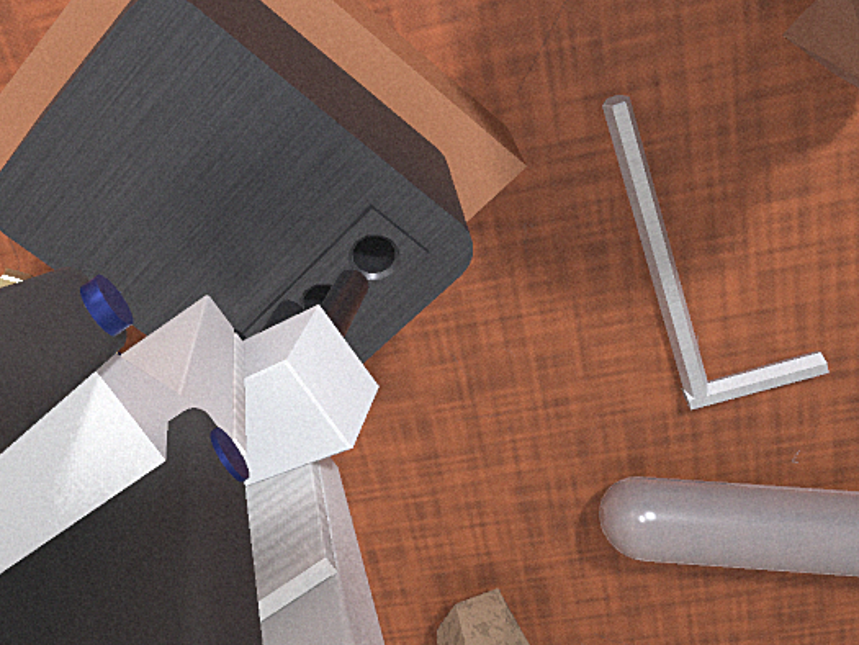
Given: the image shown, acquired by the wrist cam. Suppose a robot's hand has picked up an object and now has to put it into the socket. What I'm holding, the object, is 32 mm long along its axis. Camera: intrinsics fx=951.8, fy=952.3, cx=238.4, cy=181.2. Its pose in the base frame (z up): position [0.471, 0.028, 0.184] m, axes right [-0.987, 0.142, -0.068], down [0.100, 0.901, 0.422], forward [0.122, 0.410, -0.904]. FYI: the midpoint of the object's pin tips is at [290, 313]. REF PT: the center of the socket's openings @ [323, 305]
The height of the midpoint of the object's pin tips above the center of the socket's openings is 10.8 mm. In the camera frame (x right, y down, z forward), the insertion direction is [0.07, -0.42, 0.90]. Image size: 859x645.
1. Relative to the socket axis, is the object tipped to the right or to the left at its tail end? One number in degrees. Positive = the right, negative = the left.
-18.2
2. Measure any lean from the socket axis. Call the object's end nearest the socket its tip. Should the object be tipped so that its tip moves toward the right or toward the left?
Its tip should move toward the left.
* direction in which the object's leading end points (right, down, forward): [0.38, -0.41, 0.83]
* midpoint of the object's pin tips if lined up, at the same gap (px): [324, 343]
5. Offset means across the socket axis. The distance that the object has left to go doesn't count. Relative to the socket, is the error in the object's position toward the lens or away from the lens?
Toward the lens
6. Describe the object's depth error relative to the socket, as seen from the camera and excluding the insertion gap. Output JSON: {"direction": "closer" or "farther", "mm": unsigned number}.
{"direction": "closer", "mm": 5.3}
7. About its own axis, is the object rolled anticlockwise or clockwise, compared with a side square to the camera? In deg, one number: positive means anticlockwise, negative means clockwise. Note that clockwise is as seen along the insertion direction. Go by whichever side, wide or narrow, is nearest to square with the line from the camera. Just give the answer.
-26.0
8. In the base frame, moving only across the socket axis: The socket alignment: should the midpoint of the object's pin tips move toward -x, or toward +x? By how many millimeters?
-x, 4.5 mm
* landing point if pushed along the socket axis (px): [292, 277]
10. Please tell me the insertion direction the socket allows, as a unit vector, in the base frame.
[0.00, 0.00, -1.00]
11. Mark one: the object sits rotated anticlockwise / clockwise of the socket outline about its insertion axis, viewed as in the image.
clockwise
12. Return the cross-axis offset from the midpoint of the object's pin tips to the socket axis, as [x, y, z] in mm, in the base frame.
[-4.5, 5.8, 0.0]
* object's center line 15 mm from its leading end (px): [255, 370]
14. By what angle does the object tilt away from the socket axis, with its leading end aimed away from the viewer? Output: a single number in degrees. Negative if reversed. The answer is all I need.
-0.7
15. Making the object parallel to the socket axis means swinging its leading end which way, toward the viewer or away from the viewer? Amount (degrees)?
away, 0.7°
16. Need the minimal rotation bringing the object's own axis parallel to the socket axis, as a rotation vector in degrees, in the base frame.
[-1, -18, 0]
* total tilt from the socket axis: 18.2°
